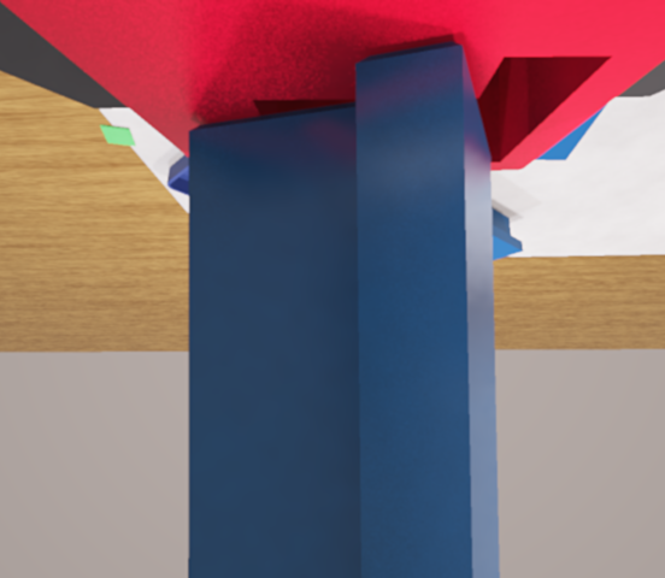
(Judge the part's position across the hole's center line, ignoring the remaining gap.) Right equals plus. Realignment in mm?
9 mm
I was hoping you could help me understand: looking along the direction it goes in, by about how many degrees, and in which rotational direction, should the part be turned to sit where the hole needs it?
19.1° clockwise
